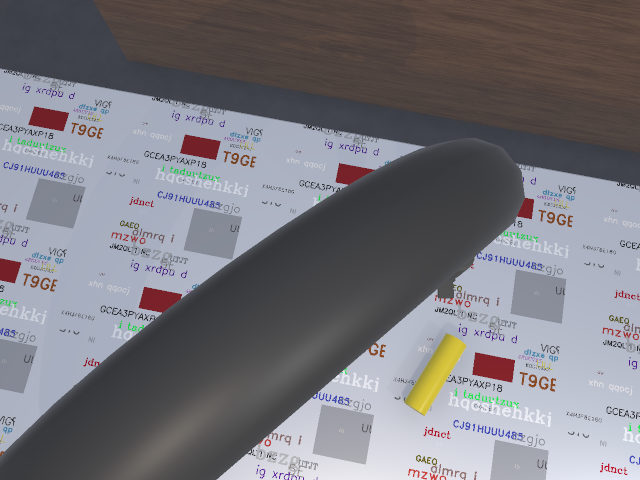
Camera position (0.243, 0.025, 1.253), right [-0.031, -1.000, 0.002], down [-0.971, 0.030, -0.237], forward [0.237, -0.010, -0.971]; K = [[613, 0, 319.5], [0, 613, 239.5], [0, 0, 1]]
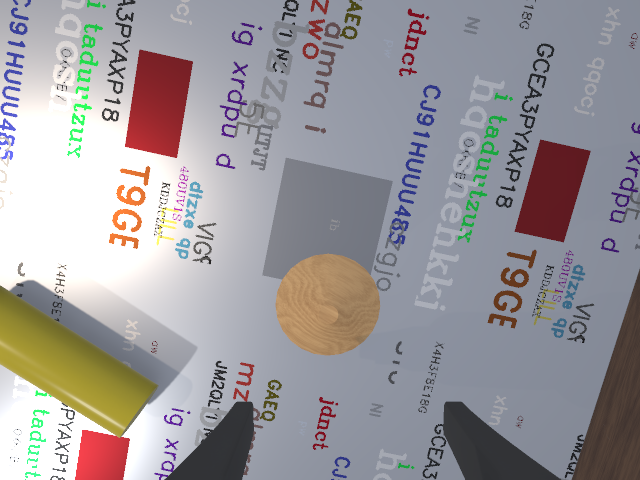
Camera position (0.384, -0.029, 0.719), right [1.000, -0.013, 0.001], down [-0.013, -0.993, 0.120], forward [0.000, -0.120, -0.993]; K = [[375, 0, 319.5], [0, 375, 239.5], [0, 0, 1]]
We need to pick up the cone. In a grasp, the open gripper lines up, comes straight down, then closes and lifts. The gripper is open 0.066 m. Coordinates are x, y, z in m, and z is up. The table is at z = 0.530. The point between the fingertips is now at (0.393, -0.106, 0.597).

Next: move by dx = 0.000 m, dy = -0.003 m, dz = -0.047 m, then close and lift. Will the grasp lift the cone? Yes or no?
No

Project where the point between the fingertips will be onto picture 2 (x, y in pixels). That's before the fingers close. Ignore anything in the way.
(341, 365)
